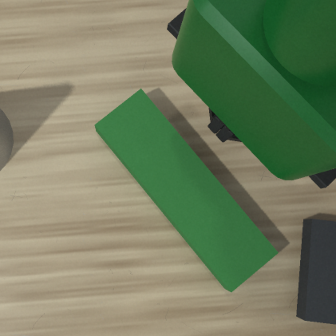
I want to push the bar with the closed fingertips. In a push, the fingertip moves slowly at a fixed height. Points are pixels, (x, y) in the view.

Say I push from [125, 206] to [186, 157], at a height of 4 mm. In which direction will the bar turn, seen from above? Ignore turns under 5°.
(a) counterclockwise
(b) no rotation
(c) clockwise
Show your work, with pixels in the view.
In the view, it goes mostly right.
The center of mass is at [183, 189].
The push's line passes above the center of mass.
Pushing right, above the center of mass, turns it clockwise.
Answer: c
